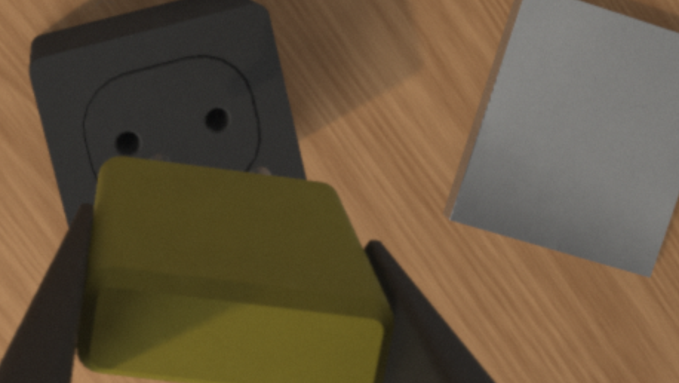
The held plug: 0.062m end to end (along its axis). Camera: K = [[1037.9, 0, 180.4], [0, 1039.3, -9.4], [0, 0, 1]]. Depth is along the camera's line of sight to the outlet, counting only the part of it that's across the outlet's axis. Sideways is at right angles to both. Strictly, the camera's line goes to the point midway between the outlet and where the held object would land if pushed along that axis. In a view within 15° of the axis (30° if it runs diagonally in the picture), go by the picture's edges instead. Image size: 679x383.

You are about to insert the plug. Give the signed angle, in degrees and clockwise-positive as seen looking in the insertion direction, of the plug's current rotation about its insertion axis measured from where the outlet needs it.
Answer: +21°
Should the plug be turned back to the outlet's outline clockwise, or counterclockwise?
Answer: counterclockwise
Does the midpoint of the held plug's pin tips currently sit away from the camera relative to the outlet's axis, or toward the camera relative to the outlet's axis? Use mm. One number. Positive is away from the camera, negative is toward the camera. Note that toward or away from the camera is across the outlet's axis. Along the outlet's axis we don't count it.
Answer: 5
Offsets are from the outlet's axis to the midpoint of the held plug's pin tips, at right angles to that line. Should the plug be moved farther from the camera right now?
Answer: No
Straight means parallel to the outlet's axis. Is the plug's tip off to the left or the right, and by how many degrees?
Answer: The right, 8°
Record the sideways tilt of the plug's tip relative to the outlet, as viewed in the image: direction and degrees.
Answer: Right, 8°
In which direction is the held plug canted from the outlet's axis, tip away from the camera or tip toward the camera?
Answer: toward
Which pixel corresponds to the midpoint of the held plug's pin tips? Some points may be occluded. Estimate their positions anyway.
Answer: (209, 170)
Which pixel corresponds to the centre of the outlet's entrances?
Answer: (173, 131)
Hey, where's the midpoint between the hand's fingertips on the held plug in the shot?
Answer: (223, 268)
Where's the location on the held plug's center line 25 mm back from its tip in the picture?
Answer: (218, 225)
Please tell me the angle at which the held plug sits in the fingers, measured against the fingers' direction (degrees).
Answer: 0°
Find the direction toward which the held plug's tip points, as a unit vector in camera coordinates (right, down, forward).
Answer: [-0.03, -0.19, 0.98]
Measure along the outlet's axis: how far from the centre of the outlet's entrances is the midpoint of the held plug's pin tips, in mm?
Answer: Hard to tell from nearly end-on: about 7 to 29 mm. A side view would help.
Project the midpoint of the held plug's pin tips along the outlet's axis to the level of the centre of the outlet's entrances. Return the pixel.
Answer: (195, 146)
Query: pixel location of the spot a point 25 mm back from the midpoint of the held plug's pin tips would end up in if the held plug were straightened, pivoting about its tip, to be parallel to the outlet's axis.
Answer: (233, 210)
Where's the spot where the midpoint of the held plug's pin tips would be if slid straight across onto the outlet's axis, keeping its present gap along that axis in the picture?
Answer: (185, 153)
